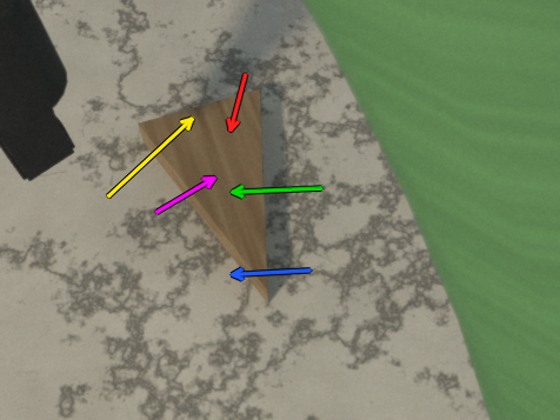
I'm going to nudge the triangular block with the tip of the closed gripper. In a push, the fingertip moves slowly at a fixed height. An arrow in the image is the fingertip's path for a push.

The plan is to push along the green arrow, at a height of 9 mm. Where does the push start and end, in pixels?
From [320, 188] to [232, 192]

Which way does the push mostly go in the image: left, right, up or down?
left

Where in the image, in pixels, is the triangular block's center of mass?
[221, 171]

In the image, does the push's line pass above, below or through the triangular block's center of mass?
Below it

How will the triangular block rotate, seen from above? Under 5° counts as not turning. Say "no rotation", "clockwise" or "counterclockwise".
clockwise
